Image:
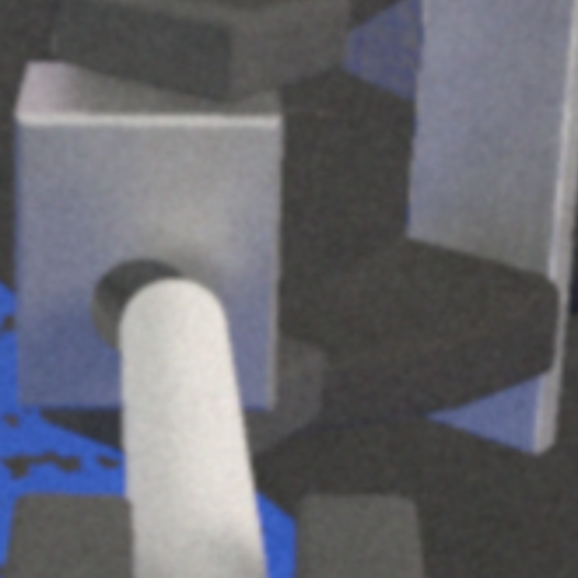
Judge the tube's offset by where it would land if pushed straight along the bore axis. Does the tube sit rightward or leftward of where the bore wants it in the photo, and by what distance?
Rightward, 2.8 mm

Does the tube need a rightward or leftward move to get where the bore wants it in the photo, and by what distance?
Leftward, 2.8 mm

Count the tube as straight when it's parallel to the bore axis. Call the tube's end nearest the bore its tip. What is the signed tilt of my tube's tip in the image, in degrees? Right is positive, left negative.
-3°

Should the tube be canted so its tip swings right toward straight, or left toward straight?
Right

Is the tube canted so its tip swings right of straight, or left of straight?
Left
